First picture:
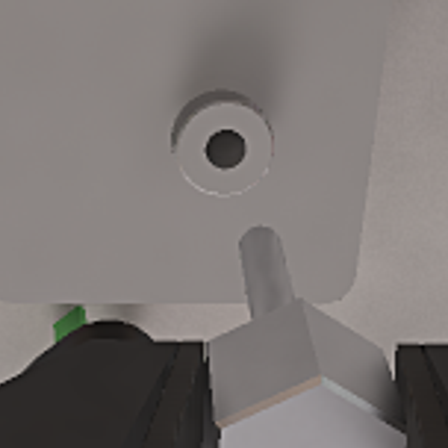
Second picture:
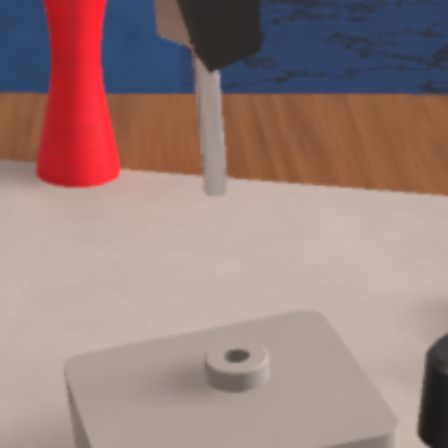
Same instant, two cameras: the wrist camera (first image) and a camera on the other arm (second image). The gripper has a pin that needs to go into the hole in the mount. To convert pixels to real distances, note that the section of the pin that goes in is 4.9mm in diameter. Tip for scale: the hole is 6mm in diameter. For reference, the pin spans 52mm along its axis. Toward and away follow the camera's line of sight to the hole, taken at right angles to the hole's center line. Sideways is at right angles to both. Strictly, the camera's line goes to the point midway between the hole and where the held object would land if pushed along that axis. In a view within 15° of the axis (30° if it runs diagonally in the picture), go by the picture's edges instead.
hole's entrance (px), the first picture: (225, 149)
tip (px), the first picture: (260, 246)
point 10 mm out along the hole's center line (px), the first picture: (237, 172)
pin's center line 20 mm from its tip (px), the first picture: (275, 316)
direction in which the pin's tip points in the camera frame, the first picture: [-0.10, -0.41, 0.91]
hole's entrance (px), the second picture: (236, 356)
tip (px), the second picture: (216, 190)
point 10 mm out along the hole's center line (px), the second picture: (233, 317)
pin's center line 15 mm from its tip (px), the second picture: (210, 126)
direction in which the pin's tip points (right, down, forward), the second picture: [0.10, 0.77, 0.63]
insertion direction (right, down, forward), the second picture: [0.10, 0.84, 0.53]
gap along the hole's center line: 42.3 mm
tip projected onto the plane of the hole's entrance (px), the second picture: (229, 364)
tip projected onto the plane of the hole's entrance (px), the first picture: (205, 132)
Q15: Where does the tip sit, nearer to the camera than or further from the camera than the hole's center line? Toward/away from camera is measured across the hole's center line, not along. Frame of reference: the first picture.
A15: nearer
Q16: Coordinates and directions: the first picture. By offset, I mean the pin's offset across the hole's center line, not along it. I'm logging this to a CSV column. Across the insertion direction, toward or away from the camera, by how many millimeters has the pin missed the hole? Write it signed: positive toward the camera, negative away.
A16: 3.6
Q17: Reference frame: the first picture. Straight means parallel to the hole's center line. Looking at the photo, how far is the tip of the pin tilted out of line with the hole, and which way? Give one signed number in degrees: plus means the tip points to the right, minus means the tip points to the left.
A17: 5°
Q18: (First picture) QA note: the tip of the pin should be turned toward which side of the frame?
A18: Left
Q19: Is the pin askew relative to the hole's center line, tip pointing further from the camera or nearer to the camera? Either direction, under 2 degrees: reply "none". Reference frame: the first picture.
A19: further
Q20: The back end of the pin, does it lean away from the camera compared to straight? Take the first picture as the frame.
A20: No
